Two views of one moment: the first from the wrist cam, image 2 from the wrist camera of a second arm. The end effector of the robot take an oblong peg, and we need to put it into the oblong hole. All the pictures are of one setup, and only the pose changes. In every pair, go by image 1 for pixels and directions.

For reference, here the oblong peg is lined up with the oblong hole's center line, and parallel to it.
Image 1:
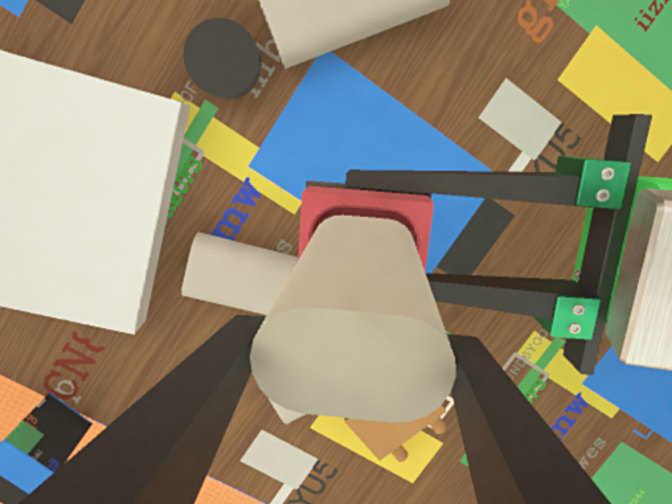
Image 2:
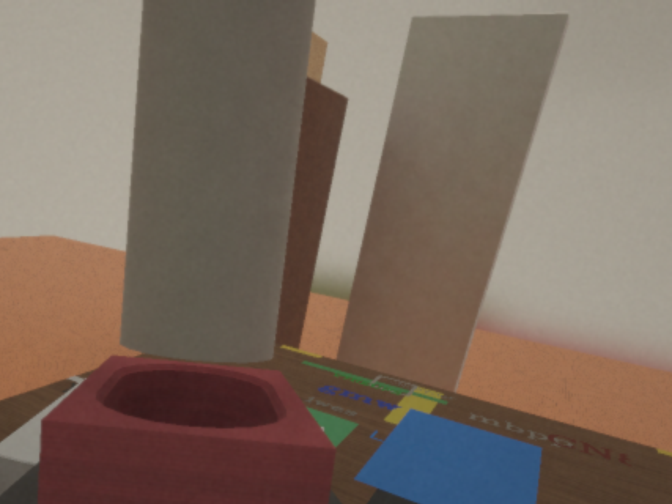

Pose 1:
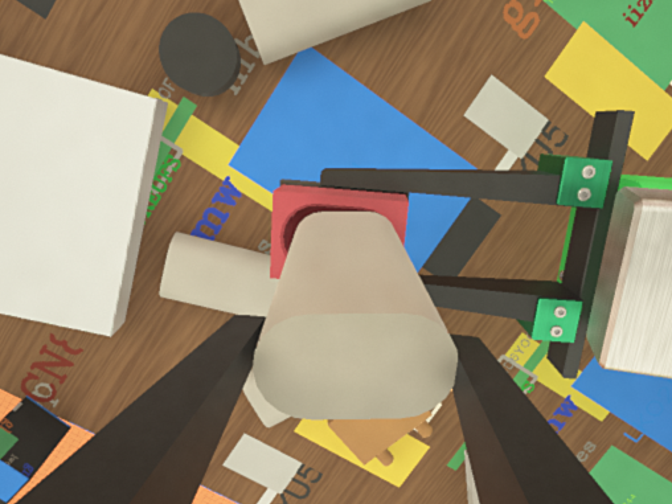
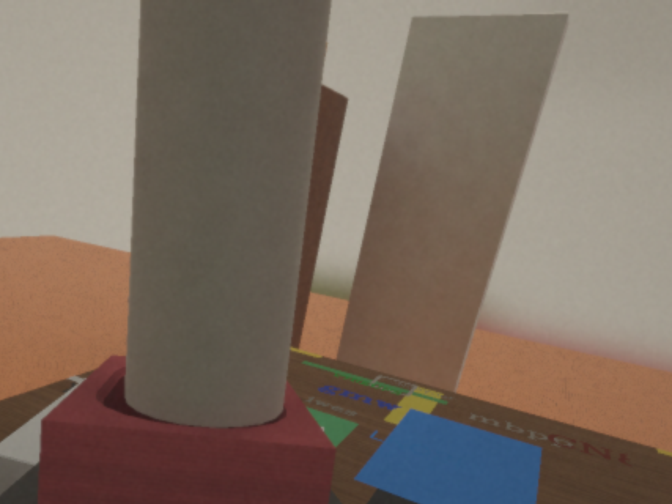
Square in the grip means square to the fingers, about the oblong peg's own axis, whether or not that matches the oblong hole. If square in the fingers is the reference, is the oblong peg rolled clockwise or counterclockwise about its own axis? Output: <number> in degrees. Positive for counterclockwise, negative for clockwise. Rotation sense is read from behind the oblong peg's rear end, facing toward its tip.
+4

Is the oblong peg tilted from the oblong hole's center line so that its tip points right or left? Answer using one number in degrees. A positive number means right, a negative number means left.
-5

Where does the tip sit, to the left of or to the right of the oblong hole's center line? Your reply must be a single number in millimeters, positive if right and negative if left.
+3.0
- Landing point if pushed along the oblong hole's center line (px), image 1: (345, 239)

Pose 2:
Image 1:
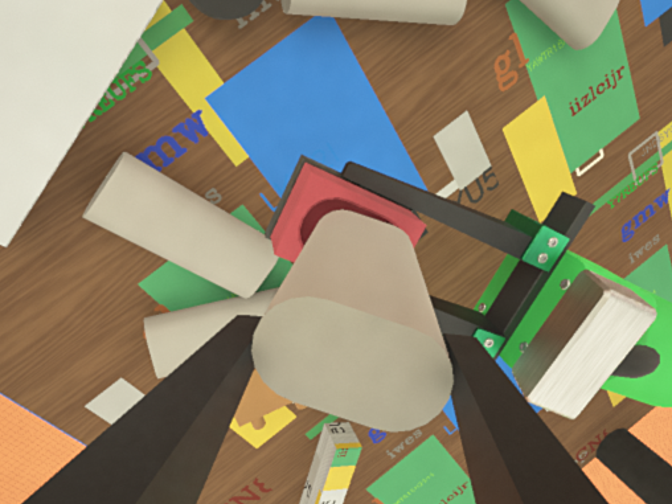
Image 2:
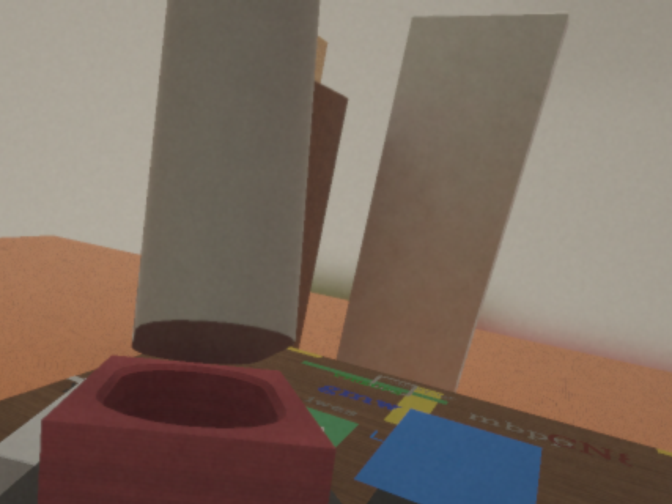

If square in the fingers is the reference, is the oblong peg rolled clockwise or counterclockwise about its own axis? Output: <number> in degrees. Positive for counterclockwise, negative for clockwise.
-14

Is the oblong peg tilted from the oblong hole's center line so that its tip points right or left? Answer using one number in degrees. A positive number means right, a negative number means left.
+15

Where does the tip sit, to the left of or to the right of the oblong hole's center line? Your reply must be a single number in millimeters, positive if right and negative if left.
+2.5
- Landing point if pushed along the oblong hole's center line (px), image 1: (358, 239)

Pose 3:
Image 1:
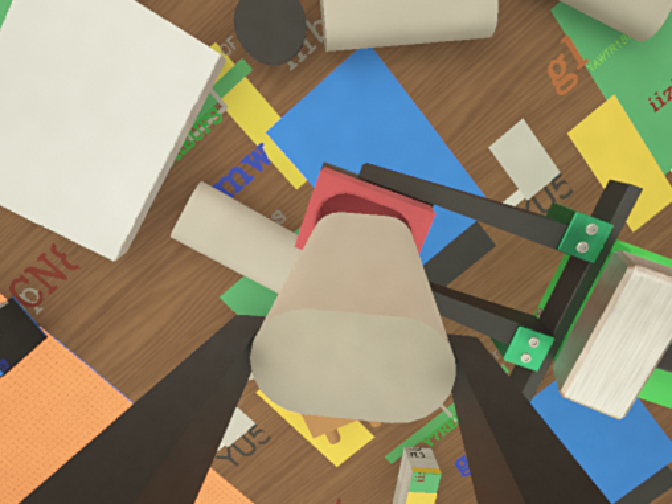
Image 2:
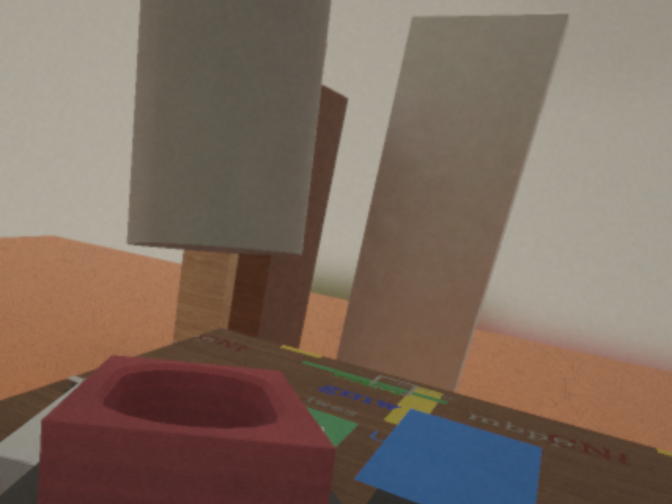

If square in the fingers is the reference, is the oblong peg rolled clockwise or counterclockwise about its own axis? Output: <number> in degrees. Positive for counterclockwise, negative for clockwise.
0

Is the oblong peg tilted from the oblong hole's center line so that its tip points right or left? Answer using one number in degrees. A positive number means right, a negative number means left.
0

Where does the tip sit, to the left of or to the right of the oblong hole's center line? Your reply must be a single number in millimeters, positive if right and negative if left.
0.0
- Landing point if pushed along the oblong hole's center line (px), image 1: (363, 230)
